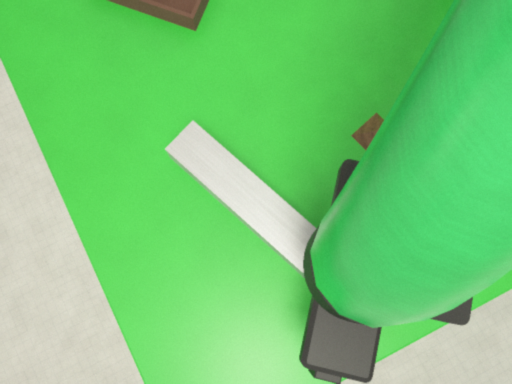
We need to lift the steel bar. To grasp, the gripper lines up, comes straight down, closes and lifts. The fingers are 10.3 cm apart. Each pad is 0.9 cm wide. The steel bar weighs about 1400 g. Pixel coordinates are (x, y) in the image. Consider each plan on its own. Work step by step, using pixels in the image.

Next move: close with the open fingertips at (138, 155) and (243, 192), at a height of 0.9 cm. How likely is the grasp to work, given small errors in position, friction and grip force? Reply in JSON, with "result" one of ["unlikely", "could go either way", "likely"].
Way in: a finger hits the steel bar at (243, 188).
Answer: {"result": "unlikely"}

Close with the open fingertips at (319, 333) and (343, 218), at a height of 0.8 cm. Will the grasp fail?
Way in: clear.
The fingers overlap it by 2.1 cm from their tips.
They only catch its edge, so the first finger pushes it aside.
Answer: Yes
